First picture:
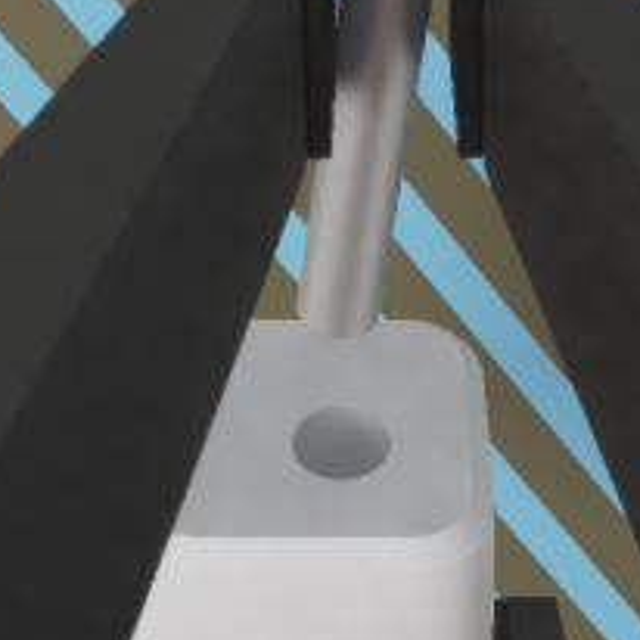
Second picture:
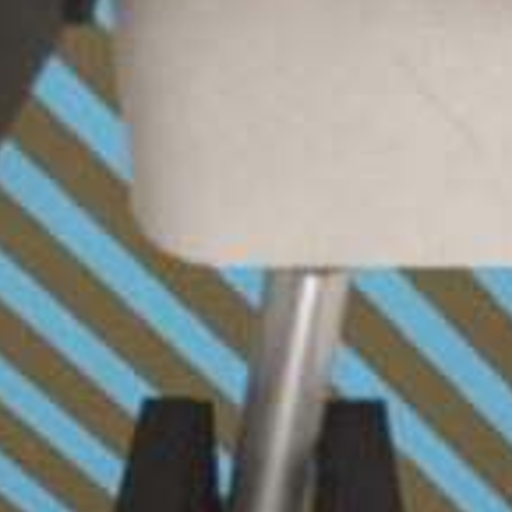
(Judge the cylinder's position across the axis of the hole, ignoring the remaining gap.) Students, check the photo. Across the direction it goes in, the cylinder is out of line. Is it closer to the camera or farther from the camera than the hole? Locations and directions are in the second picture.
Farther

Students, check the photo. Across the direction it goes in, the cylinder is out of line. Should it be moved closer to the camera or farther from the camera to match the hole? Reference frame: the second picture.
Closer

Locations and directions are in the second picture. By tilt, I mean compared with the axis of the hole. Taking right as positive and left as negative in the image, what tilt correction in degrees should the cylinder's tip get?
-9°
